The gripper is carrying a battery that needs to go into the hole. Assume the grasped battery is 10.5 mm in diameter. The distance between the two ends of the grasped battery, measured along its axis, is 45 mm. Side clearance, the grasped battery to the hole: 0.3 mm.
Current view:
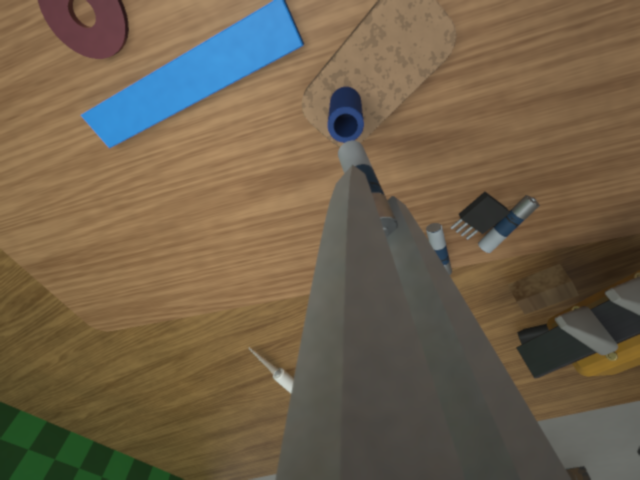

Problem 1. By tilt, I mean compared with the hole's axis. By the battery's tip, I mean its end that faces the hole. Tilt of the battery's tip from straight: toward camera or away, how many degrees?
Toward, 10°

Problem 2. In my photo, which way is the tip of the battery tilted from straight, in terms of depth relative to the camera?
Toward the camera

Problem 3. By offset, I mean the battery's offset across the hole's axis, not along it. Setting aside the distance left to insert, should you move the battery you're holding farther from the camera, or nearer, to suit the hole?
Nearer

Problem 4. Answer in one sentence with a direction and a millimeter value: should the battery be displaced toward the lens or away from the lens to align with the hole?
It should be displaced 1 mm toward the lens.

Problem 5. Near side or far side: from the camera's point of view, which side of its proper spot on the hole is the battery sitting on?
Far side

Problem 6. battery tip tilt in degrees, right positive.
-12

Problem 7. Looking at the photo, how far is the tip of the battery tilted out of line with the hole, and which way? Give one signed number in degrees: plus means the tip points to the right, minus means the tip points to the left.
-12°

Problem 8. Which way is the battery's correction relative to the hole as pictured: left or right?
Left

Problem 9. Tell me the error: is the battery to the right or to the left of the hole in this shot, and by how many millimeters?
To the right, 2 millimeters
